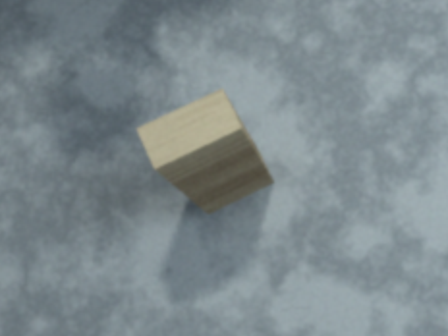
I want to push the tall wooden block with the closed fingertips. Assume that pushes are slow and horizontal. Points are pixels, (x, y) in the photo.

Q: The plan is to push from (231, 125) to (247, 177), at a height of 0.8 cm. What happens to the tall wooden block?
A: It slides, and turns clockwise by about 35° (seen from above).
